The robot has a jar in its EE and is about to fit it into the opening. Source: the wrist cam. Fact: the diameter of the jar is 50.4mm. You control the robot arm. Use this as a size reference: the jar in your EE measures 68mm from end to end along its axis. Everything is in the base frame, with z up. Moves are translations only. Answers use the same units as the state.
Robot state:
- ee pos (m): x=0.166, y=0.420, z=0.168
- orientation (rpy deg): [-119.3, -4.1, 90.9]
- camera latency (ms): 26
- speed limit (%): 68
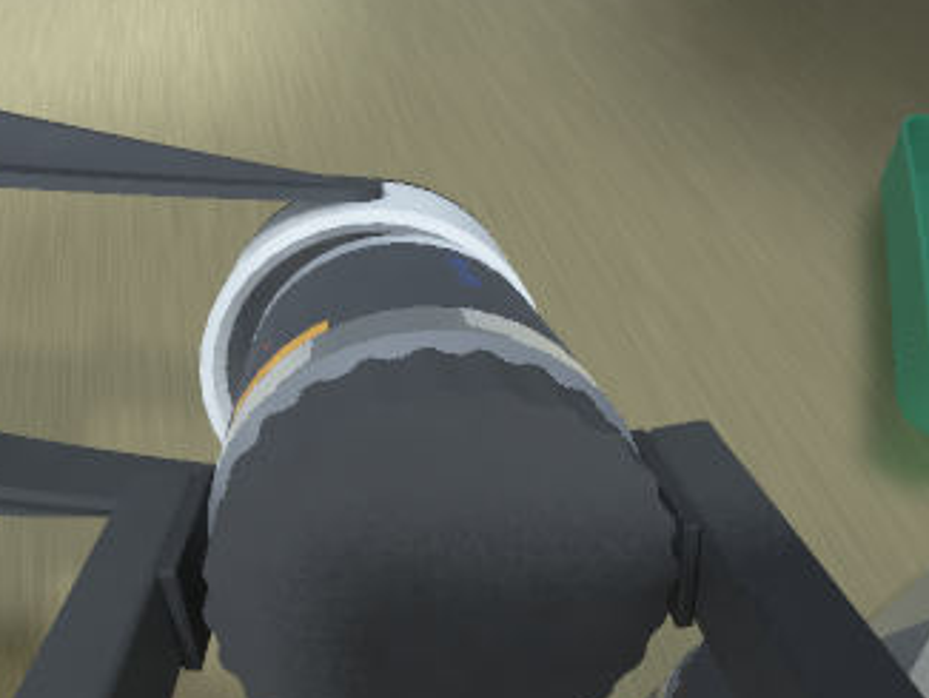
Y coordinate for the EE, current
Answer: 0.420 m
